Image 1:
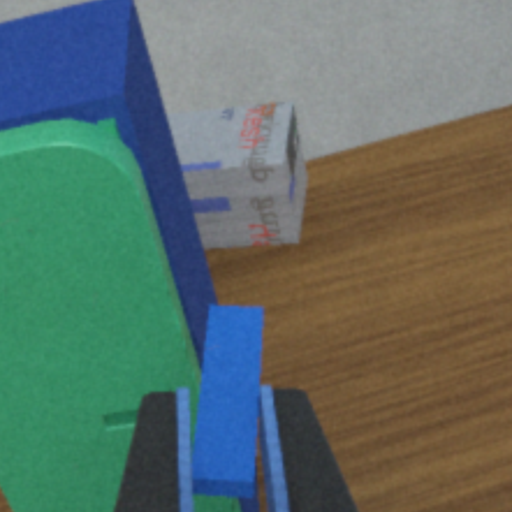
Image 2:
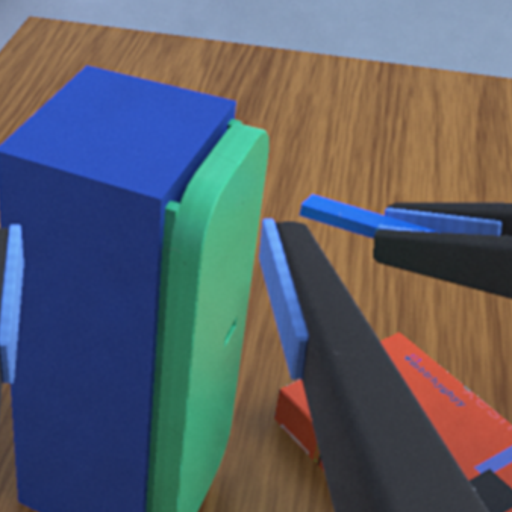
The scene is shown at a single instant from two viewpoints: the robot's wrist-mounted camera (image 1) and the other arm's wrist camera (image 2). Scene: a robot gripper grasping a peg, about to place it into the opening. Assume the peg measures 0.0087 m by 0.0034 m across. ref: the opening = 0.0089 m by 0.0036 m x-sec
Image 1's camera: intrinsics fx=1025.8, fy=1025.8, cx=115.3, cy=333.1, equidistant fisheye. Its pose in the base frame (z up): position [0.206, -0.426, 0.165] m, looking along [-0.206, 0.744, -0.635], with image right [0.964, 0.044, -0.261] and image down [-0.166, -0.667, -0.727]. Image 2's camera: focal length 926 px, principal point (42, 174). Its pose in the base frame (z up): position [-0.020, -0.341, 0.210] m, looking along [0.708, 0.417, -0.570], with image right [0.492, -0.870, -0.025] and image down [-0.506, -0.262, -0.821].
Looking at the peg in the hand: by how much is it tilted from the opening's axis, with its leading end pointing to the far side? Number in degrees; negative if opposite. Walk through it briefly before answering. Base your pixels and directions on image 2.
If it were straight, the peg would be seen about 81° from end-on
It's seen about 76° from end-on
Its rear end leans 81 - 76 = 5° to the near side, so its leading end points to the far side
=> 5

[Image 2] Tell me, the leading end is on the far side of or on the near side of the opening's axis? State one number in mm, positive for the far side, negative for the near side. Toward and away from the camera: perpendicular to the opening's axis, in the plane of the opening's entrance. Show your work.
Image 2: leading end at (305, 204), opening at (230, 331)
Image 1: leading end at (236, 314), opening at (126, 419)
Let g be the gap along the axis, d the offset away from image 2's camera, and s the offset downward in image 2
s ≈ -39.4 mm
In image 2 it looks 8.6 mm out along the axis: 0.98 g + 0.19 d + 0.01 s = 8.6
In image 1 it looks 16.9 mm across the axis (right is positive): 0.92 d - 0.4 s = 16.9
Solving: g = 8.9 mm, d = 1.2 mm
=> 1.2

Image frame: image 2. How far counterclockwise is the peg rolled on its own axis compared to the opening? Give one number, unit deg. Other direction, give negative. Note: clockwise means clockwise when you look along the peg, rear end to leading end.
-12

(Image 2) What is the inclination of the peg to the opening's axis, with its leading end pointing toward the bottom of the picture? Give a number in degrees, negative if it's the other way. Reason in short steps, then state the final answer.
Leading end at (305, 204)
10 mm back along its center line: (341, 215)
If it were straight, that would be at (342, 215)
The difference has a component of 1.1 px toward the bottom of the picture
At about 3.71 px/mm, that's 1.1 / 3.71 = 0.3 mm
Its rear end leans asin(0.3 / 10) = 2° that way, so its leading end points toward the top of the picture
=> -2
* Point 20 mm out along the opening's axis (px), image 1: (122, 500)
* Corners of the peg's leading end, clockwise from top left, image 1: (209, 305), (263, 307), (262, 323), (209, 321)
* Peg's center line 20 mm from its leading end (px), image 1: (229, 400)
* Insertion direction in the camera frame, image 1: [0.04, -0.67, 0.74]
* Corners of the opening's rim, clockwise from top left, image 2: (236, 316), (235, 326), (224, 346), (225, 337)
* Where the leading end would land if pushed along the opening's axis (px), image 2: (273, 195)
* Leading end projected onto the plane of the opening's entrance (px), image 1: (233, 279)
